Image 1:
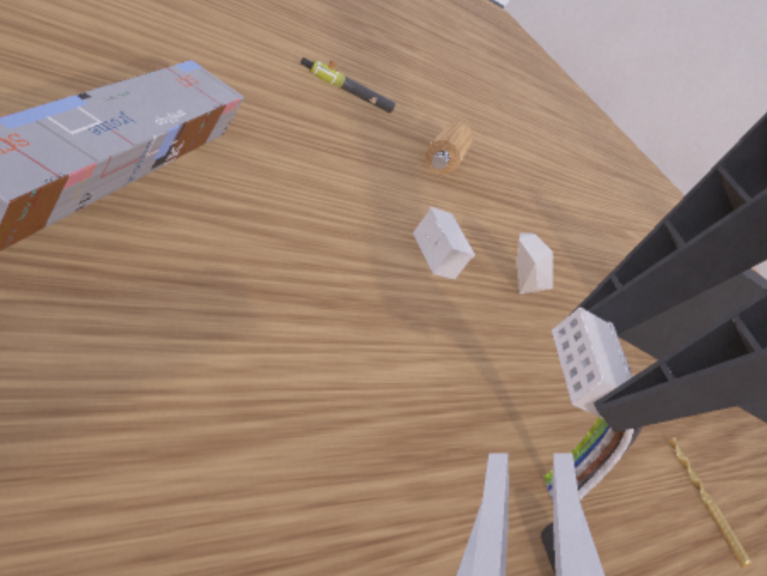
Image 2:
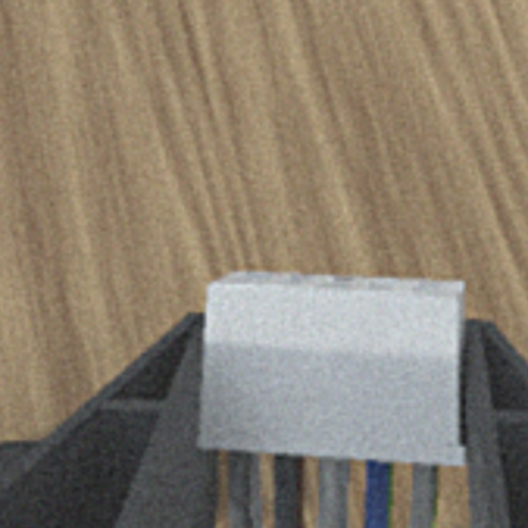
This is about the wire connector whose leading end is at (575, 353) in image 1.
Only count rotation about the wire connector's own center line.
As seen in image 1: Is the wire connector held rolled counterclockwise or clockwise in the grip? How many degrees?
7° clockwise
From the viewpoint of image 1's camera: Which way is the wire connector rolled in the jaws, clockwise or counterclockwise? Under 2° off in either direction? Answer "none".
Clockwise
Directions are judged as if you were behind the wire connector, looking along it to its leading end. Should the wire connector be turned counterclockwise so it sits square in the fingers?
No
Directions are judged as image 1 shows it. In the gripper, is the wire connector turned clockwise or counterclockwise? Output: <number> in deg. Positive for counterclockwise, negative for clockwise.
-7
